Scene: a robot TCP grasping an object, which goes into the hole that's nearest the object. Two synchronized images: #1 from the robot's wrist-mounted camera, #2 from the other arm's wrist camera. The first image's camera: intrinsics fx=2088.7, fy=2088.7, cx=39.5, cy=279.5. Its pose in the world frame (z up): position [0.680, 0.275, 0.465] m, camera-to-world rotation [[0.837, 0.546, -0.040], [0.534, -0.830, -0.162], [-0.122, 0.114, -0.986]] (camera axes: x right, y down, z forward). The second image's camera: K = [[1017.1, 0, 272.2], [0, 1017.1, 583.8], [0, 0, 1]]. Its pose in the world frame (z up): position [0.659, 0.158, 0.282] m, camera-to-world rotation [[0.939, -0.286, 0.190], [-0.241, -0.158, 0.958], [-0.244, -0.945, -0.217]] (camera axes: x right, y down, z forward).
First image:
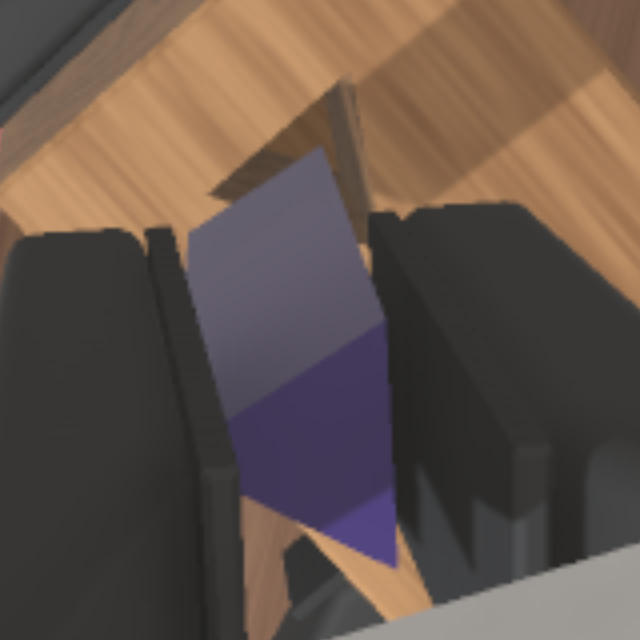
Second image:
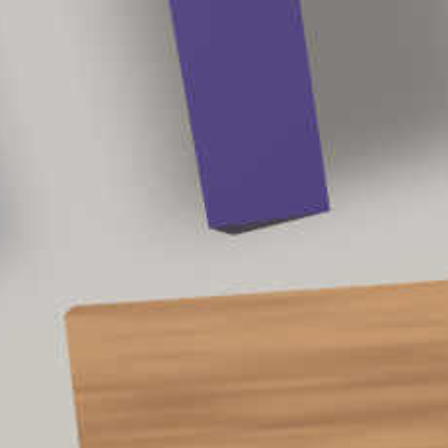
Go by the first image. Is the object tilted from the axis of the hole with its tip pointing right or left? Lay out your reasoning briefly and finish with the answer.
Tip at (280, 226)
50 mm back along its center line: (303, 368)
If it were straight, that would be at (359, 431)
The difference has a component of 58.6 px left
At about 17.31 px/mm, that's 58.6 / 17.31 = 3.4 mm
Its rear end leans asin(3.4 / 50) = 4° that way, so its tip points right
Answer: Right

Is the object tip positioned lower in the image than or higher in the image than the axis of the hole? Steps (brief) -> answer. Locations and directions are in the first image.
Tip at (280, 226), hole at (313, 173)
Gap along the axis ≈ 7.0 mm
Pushed straight in, it lands at (272, 207)
Its miss has a component of 34.2 px down in the image
Scale that way ≈ 11.6 px/mm
Offset = 34.2 / 11.6 = 2.9 mm
Answer: Lower

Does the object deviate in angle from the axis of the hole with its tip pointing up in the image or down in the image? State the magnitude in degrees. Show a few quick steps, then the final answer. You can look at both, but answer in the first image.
Tip at (280, 226)
50 mm back along its center line: (303, 368)
If it were straight, that would be at (359, 431)
The difference has a component of 61.7 px up in the image
At about 16.42 px/mm, that's 61.7 / 16.42 = 3.8 mm
Its rear end leans asin(3.8 / 50) = 4° that way, so its tip points down in the image
Answer: 4° down

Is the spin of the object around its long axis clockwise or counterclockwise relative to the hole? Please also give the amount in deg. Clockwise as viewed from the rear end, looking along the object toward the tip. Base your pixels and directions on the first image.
8° clockwise

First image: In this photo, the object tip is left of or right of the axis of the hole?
Left
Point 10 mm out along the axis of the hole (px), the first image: (327, 199)
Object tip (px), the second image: (257, 225)
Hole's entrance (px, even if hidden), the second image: (264, 297)
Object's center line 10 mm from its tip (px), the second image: (240, 118)
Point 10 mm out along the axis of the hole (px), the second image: (257, 198)
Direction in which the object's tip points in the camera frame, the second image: [0.17, 0.95, 0.25]
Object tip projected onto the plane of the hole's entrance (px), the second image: (262, 297)

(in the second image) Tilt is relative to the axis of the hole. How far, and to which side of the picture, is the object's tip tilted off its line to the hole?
6° to the right

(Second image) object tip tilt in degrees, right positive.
6
